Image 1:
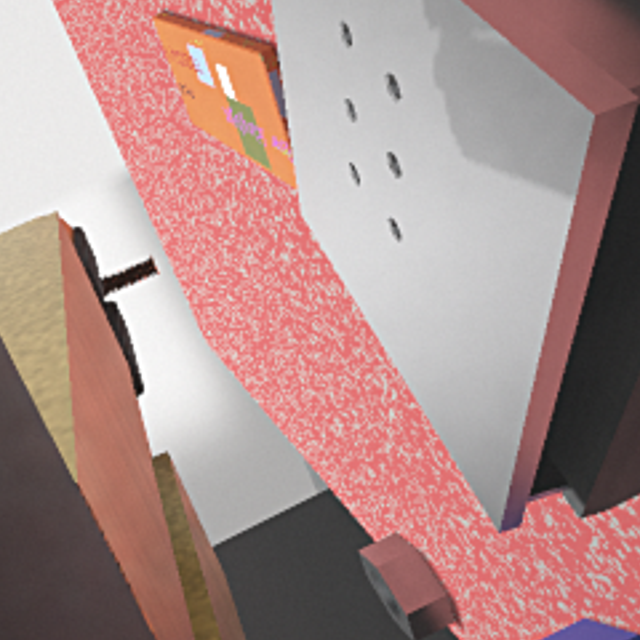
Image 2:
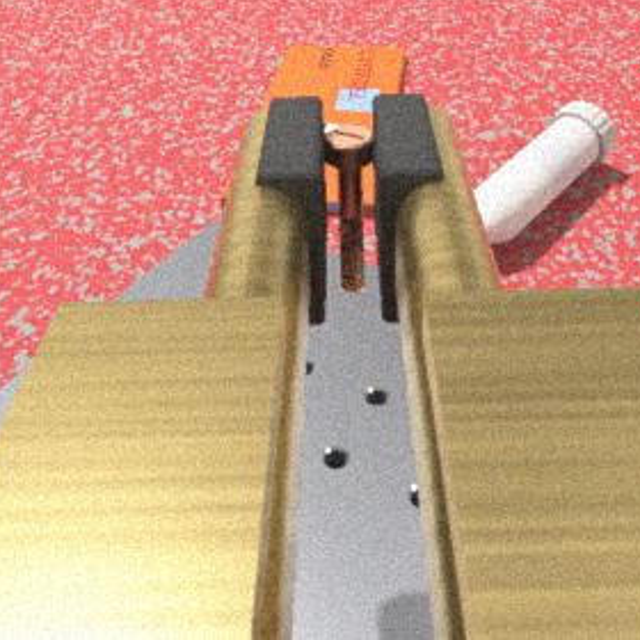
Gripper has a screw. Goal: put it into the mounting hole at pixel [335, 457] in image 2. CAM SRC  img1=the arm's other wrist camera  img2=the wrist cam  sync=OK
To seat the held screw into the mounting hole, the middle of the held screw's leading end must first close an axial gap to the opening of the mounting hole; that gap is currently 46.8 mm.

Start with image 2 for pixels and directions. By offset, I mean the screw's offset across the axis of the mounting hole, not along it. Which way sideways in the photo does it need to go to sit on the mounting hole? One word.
left

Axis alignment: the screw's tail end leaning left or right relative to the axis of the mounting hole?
Left

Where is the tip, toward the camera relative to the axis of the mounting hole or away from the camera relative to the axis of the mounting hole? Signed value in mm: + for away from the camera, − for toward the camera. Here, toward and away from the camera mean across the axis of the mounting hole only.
-11.4
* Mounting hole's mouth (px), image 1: (393, 165)
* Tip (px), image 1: (155, 264)
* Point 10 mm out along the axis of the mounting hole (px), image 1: (340, 185)
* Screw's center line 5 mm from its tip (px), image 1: (129, 276)
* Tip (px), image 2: (352, 285)
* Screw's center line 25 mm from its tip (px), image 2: (348, 143)
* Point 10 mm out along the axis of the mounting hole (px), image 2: (335, 415)
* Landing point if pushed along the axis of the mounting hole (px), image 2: (349, 510)
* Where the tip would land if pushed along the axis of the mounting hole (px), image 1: (419, 164)
